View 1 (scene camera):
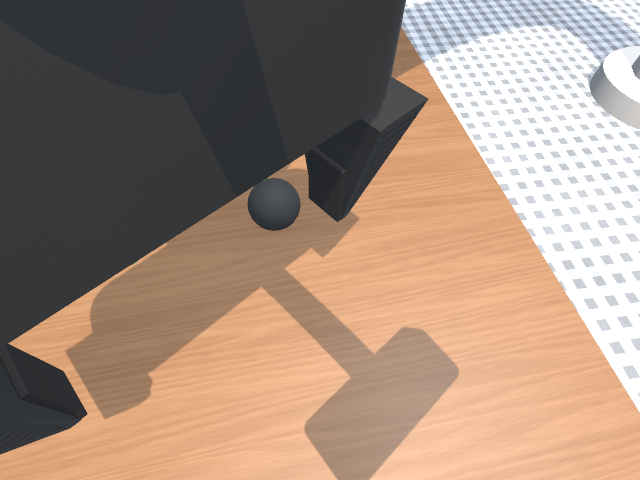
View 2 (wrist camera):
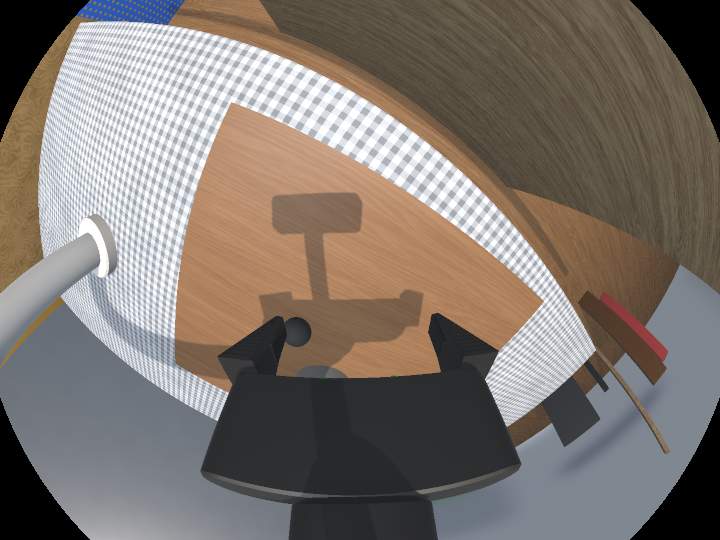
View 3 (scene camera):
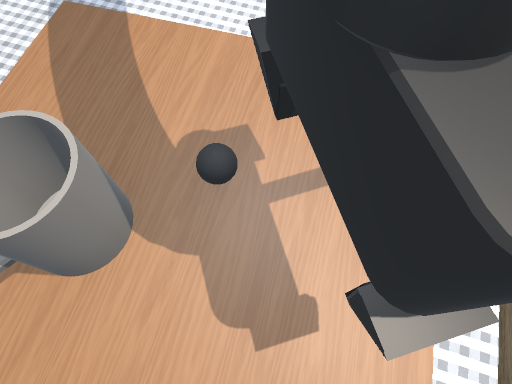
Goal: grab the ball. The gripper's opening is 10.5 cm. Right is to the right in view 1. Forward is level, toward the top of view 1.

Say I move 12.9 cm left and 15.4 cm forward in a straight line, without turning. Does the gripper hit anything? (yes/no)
yes
